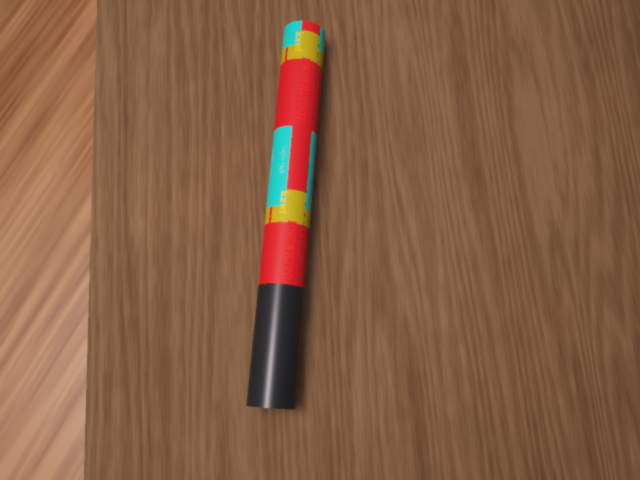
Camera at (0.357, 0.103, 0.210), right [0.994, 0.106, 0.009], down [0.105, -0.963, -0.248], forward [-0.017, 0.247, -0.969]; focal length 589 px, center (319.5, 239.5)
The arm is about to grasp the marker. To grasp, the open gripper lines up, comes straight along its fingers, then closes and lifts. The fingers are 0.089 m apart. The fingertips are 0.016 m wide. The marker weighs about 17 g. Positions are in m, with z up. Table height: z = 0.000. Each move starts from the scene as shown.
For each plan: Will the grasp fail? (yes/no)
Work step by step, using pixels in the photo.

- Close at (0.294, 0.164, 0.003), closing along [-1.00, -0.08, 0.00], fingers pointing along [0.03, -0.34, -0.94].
Open fingertips: (38, 198) and (281, 205)
Their height above the table: 0.003 m
Way in: a finger hits the marker at (291, 158).
Answer: yes

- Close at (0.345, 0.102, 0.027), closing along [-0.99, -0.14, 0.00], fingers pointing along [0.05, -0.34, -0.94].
Open fingertips: (123, 395) and (420, 385)
Their height above the table: 0.027 m
Way in: clear.
Between the pads: nothing. They close 0.009 m short of it.
Answer: yes
